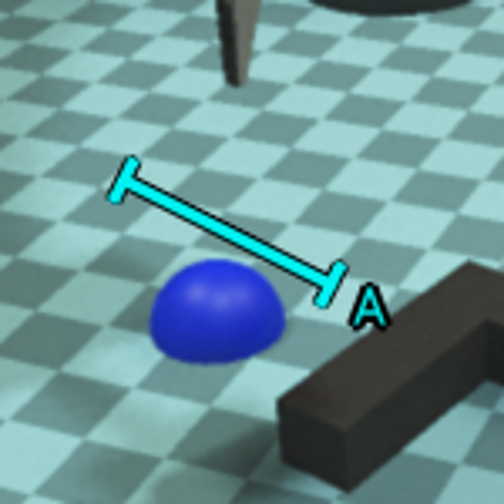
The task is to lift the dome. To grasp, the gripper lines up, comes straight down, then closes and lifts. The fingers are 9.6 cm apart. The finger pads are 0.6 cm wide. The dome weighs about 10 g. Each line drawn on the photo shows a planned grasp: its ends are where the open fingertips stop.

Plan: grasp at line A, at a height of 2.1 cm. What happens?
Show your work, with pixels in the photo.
Open fingertips: (123, 180) and (330, 284)
Way in: clear.
Between the pads: nothing. They close 0.6 cm short of it.
Answer: The fingers miss it, and close on air.
